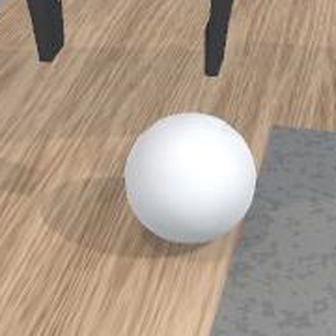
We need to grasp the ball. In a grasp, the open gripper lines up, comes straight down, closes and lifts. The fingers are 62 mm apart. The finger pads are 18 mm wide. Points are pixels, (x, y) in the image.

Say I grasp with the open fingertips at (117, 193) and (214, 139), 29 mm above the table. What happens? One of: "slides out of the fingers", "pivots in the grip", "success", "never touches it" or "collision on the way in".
success
